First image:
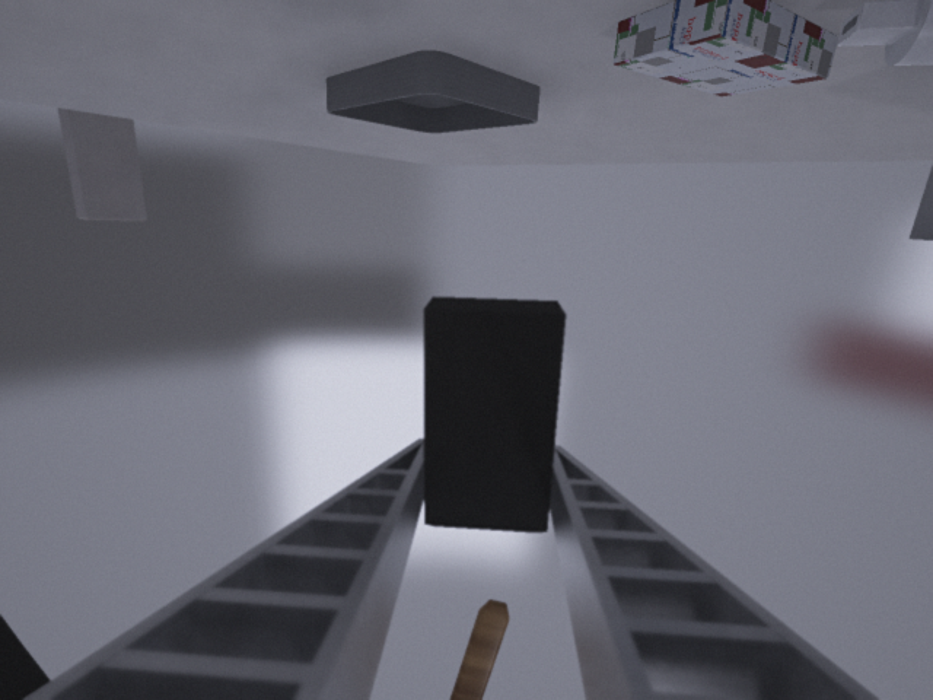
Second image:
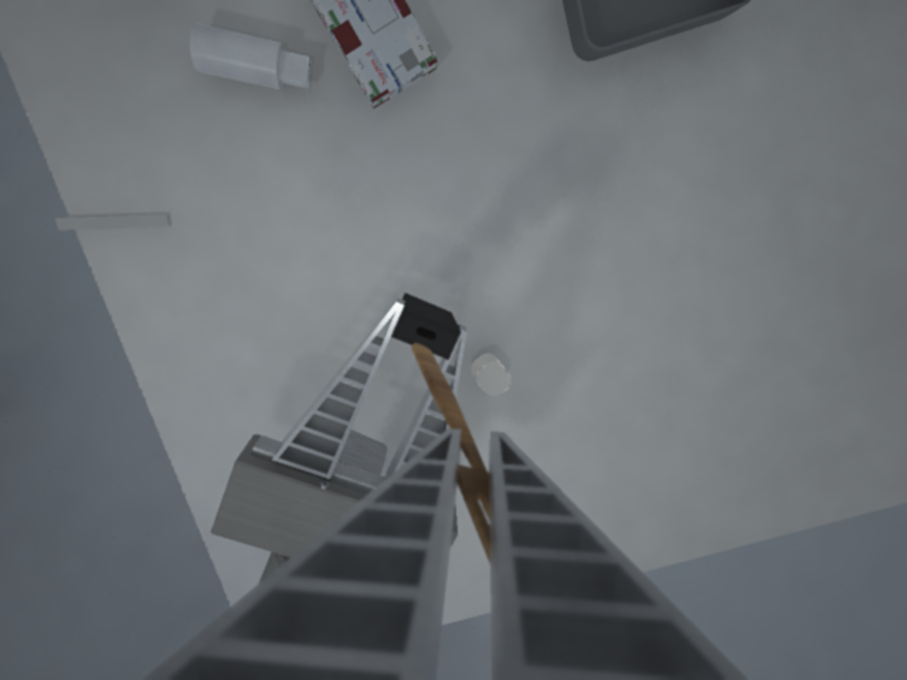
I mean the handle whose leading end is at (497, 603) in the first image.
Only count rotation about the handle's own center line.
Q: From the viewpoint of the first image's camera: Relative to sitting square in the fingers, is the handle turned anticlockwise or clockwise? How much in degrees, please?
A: 27.8 deg anticlockwise
